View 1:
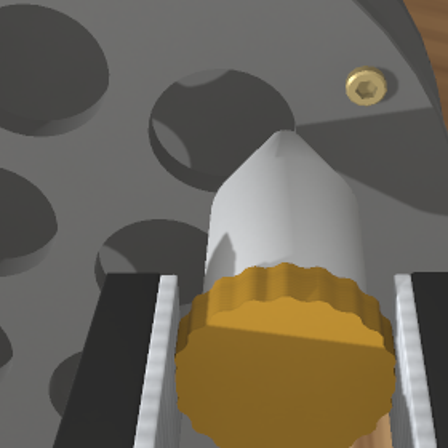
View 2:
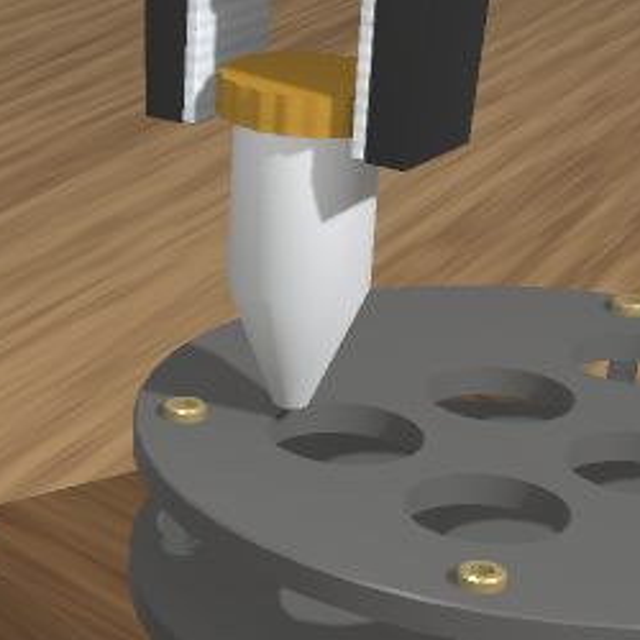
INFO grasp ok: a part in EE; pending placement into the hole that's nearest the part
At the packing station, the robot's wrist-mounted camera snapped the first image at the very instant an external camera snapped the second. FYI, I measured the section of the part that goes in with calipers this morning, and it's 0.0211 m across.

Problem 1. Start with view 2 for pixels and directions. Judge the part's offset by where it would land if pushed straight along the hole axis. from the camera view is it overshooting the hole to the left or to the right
to the left
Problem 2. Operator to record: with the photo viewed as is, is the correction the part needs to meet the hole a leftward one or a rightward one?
Rightward
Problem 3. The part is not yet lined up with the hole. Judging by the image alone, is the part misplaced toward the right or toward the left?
Toward the left
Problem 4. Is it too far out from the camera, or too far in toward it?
Too far out from the camera, 5.4 mm.
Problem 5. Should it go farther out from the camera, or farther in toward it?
Farther in toward the camera, 5.4 mm.
